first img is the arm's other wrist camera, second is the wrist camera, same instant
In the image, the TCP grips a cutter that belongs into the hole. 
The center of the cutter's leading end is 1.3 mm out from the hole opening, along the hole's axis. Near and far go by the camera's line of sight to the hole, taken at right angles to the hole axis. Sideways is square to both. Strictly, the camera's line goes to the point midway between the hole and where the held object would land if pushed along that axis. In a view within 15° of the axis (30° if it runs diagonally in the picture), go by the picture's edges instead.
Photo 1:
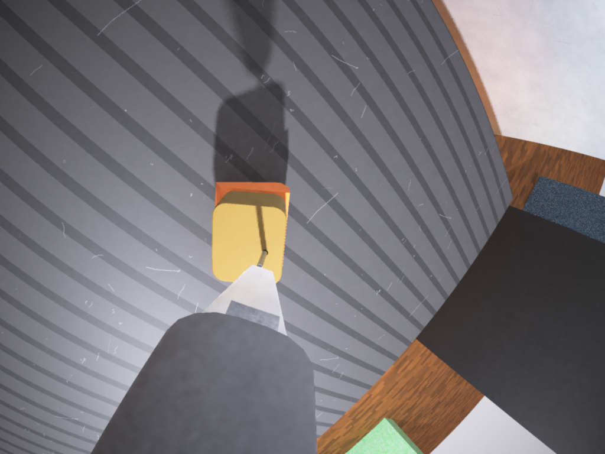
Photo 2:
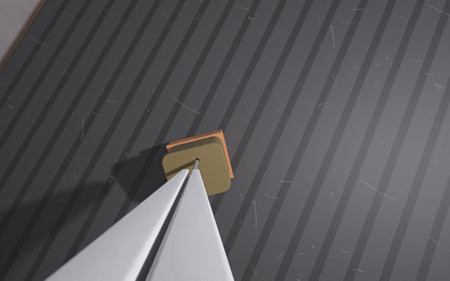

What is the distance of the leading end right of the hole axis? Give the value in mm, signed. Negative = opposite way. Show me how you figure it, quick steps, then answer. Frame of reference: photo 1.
Leading end at x=264, y=253, hole at x=265, y=252
Gap along the axis ≈ 1.3 mm
Pushed straight in, it lands at x=264, y=252
Its miss has a component of 0.7 px left
Scale that way ≈ 1.43 px/mm
Offset = 0.7 / 1.43 = 0.5 mm
Answer: -0.5
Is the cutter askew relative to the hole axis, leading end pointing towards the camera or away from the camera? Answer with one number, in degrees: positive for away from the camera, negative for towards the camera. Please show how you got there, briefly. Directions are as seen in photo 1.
Leading end at x=264, y=253
20 mm back along its center line: x=260, y=264
If it were straight, that would be at x=262, y=265
The difference has a component of 1.0 px towards the camera
At about 1.42 px/mm, that's 1.0 / 1.42 = 0.7 mm
Its rear end leans asin(0.7 / 20) = 2° that way, so its leading end points away from the camera
Answer: 2
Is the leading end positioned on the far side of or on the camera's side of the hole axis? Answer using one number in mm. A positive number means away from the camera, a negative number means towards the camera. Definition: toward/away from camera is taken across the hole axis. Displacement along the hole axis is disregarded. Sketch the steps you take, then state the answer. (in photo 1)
Photo 1: leading end at x=264, y=253, hole at x=265, y=252
Photo 2: leading end at x=196, y=161, hole at x=197, y=160
Let g be the gap along the axis, d the offset away from photo 1's camera, and s the offset to the right in photo 1
s ≈ -0.5 mm
In photo 1 it looks 0.4 mm out along the axis: 0.4 g + 0.92 d = 0.4
In photo 2 it looks 0.9 mm out along the axis: 0.3 g - 0.51 d - 0.8 s = 0.9
Solving: g = 1.4 mm, d = -0.2 mm
Answer: -0.2
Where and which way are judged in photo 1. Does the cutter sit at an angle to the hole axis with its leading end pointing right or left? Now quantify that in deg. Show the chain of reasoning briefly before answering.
Leading end at x=264, y=253
20 mm back along its center line: x=260, y=264
If it were straight, that would be at x=262, y=265
The difference has a component of 2.6 px left
At about 1.58 px/mm, that's 2.6 / 1.58 = 1.6 mm
Its rear end leans asin(1.6 / 20) = 5° that way, so its leading end points right
Answer: Right, 5°
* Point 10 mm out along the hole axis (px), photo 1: x=264, y=258
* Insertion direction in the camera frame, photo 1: [-0.08, -0.32, 0.94]
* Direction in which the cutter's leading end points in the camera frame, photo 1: [0.00, -0.28, 0.96]
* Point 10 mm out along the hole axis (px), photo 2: x=195, y=163
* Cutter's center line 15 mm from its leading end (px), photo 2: x=194, y=167
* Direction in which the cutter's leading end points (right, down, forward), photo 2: [0.00, -0.28, 0.96]
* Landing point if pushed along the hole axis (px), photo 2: x=197, y=160
